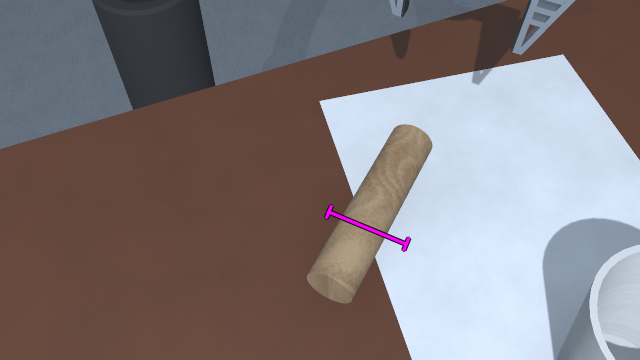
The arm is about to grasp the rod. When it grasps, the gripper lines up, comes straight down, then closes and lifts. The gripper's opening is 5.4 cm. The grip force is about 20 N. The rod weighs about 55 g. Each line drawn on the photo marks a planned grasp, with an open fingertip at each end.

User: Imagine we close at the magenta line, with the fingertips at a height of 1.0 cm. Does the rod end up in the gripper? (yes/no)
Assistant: yes
